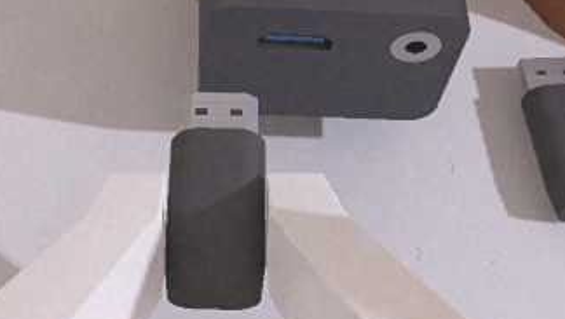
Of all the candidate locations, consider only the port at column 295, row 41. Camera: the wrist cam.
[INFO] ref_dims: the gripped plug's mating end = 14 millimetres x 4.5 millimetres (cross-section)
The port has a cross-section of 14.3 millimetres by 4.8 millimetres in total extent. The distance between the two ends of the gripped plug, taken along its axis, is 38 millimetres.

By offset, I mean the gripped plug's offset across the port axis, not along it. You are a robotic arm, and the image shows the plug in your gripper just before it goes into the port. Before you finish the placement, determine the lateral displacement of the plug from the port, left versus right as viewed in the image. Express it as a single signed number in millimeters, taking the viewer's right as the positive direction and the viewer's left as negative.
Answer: -14.2 mm
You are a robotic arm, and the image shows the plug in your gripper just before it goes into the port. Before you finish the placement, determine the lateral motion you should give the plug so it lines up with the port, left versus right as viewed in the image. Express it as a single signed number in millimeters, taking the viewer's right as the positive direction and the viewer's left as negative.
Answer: +14.2 mm
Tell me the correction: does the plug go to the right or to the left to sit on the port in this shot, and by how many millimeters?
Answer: To the right, 14.2 millimeters
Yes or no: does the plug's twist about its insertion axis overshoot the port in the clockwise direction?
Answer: No
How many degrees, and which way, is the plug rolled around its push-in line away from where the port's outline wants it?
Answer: 4° counterclockwise.
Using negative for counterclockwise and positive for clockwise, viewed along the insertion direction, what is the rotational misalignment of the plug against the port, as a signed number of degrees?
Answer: -4°
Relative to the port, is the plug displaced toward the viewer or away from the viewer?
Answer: Toward the viewer
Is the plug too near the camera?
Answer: Yes
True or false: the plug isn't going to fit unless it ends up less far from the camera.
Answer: False
